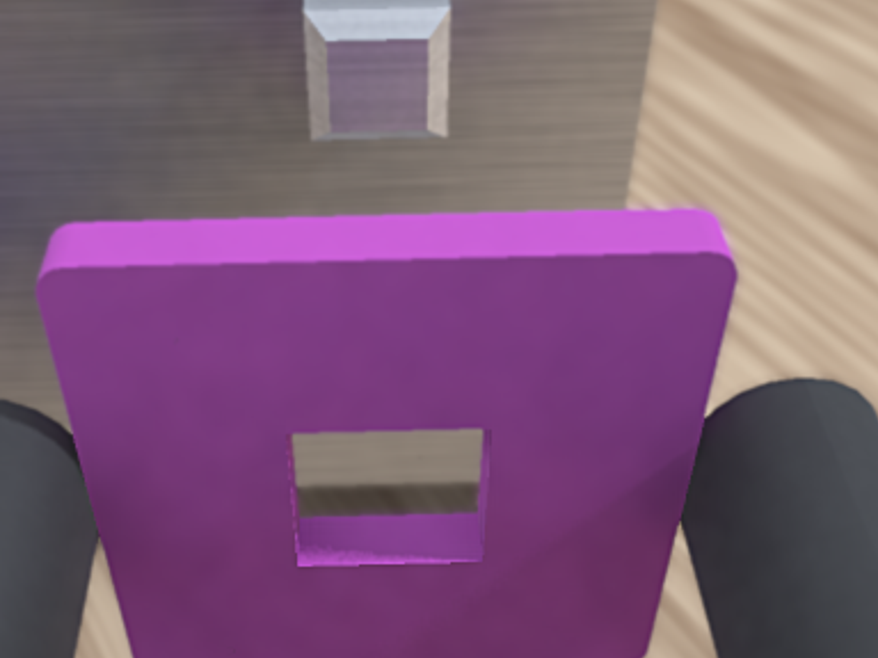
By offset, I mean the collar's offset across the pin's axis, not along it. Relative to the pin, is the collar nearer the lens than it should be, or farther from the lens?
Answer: Farther

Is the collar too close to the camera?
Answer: No.
